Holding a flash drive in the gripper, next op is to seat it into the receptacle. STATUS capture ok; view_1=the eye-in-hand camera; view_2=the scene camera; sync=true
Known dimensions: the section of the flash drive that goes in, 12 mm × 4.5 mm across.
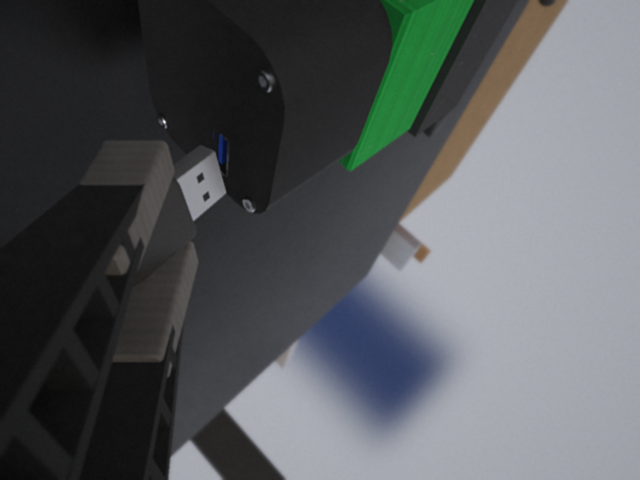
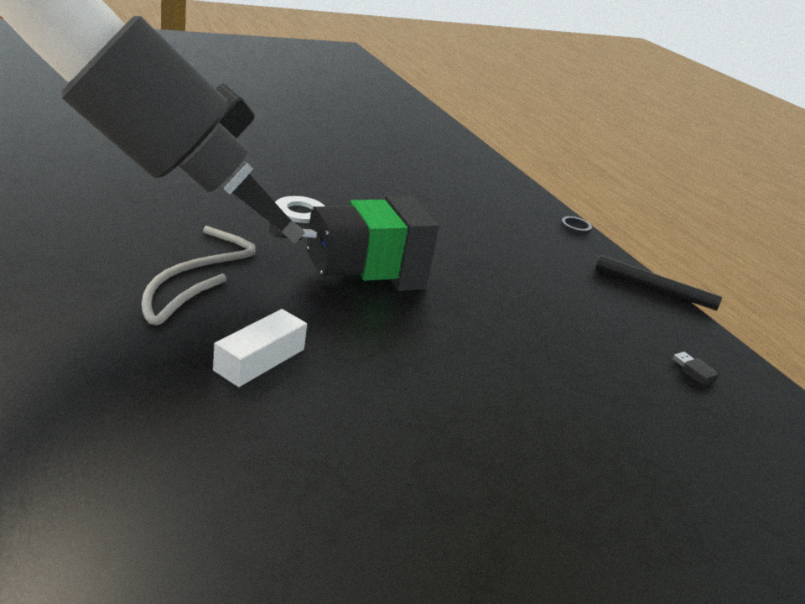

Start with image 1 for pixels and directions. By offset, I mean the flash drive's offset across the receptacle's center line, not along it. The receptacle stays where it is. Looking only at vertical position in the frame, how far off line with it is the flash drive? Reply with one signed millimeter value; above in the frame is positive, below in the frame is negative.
-2.4 mm
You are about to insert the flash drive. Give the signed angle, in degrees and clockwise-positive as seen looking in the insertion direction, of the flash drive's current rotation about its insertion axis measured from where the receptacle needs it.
-18°
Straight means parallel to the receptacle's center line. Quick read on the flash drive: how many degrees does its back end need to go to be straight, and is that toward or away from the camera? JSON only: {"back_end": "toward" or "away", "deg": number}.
{"back_end": "away", "deg": 4}
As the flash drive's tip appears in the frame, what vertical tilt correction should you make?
Tip tilted down
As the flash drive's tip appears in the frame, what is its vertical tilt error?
Tip tilted up
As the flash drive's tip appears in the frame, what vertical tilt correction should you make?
Tip tilted down
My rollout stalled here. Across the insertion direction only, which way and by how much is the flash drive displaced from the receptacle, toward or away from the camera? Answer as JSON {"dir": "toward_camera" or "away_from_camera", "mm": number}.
{"dir": "toward_camera", "mm": 6.5}
